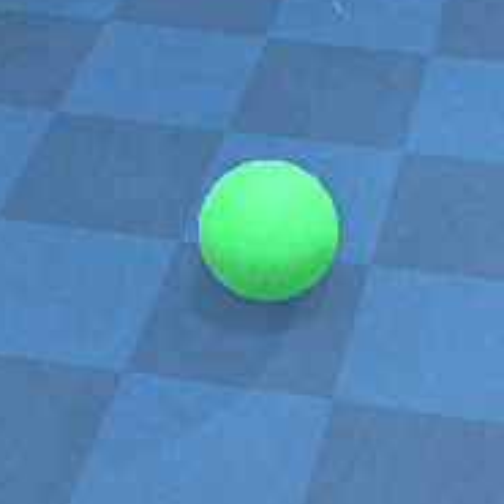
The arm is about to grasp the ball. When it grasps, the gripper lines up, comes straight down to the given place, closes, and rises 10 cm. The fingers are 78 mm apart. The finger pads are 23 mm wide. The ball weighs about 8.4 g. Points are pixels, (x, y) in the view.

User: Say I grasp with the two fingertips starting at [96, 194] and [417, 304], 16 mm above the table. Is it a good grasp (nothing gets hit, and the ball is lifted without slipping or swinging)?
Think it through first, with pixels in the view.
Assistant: Way in: clear.
The fingers overlap it by 13 mm from their tips.
Width at the pads: 28 mm
Once gripped, the pads press on it about 10° from head-on.
Weight: about 8.4 g
Center of mass: [268, 230], 6 mm horizontally from the middle of where it's gripped
The pads can hold that.
Answer: Yes
